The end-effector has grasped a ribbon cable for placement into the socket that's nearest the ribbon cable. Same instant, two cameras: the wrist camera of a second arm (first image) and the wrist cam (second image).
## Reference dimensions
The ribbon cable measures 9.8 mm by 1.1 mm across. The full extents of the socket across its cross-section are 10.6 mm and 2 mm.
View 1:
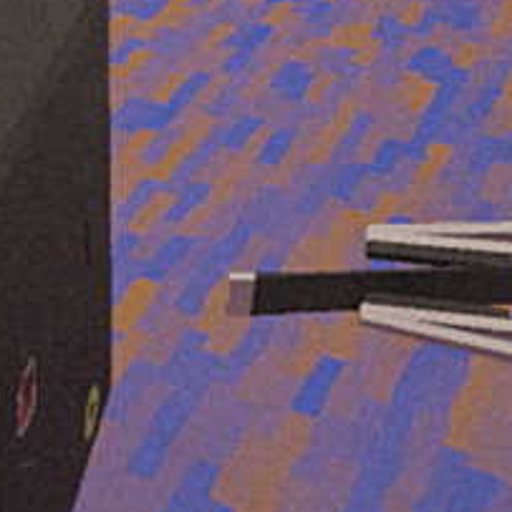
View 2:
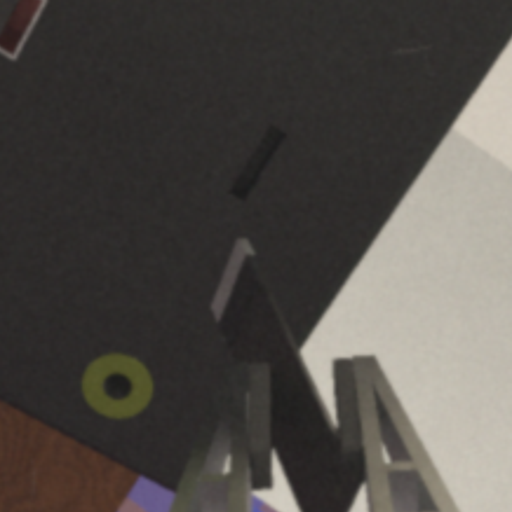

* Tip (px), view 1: (227, 295)
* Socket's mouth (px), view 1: (88, 245)
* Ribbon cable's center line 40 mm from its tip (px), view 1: (463, 286)
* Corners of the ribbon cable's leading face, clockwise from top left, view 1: (229, 274), (230, 279), (226, 317), (225, 311)
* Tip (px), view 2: (228, 273)
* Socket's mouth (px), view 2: (256, 164)
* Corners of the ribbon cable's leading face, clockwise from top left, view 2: (238, 237), (247, 239), (219, 308), (211, 306)
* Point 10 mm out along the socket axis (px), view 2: (256, 188)
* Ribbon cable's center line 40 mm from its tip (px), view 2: (313, 460)
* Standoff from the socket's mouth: 24 mm
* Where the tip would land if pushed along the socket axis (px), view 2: (233, 210)
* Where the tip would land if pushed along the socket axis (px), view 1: (89, 276)
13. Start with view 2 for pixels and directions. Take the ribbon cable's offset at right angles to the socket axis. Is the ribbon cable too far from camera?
Yes
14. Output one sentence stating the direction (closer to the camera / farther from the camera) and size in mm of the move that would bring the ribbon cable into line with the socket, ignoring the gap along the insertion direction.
Move it 6 mm closer to the camera.
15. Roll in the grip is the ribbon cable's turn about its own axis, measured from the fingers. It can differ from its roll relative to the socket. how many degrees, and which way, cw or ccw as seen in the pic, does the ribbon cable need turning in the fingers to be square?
25° ccw
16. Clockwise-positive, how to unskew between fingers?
-25°
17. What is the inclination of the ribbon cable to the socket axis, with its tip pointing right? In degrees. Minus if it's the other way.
-14
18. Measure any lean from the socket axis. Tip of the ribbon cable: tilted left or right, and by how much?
Left by 14°
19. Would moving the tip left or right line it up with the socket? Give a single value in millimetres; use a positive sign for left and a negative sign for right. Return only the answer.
-3
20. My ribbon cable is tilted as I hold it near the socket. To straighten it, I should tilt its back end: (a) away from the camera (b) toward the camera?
b
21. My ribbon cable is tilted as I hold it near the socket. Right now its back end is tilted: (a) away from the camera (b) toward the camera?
a
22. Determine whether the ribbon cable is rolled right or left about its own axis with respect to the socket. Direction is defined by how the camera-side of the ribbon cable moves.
Left
